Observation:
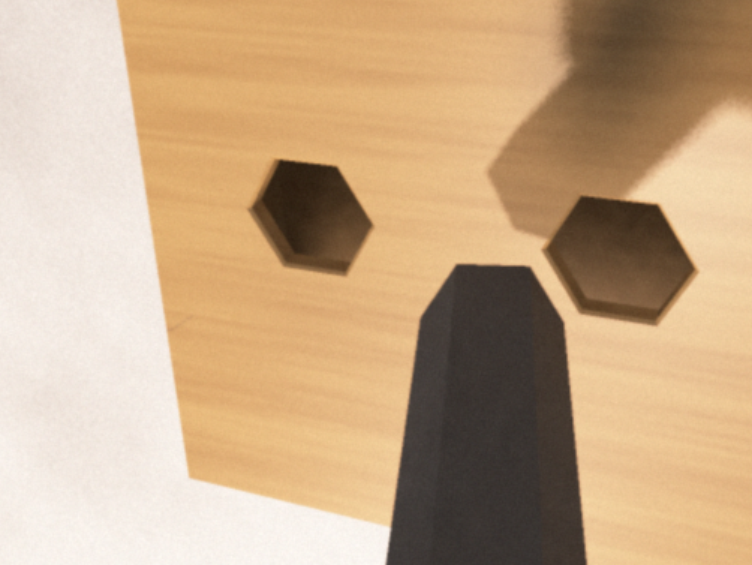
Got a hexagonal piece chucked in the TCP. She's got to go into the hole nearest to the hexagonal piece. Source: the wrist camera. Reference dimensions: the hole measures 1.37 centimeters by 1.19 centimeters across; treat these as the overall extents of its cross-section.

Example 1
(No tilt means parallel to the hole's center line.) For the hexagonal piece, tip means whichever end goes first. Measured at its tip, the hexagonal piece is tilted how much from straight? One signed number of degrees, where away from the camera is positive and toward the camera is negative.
+7°
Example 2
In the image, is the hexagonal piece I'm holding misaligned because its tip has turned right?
No
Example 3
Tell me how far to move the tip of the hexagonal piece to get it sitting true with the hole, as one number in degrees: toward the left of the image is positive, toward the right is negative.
-16°
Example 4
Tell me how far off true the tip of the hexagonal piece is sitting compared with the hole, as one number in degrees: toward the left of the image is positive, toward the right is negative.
16°
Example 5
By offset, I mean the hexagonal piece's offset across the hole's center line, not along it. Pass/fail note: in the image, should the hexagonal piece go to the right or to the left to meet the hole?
To the right
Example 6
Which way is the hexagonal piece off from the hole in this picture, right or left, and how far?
Left, 7.6 mm
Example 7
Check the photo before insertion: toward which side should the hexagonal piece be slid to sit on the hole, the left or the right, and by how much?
The right, 7.6 mm
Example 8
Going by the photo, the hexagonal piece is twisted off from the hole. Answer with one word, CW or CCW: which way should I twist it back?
CCW
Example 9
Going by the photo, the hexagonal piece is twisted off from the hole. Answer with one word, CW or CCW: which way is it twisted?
CW
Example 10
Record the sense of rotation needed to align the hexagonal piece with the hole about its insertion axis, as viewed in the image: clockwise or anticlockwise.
anticlockwise
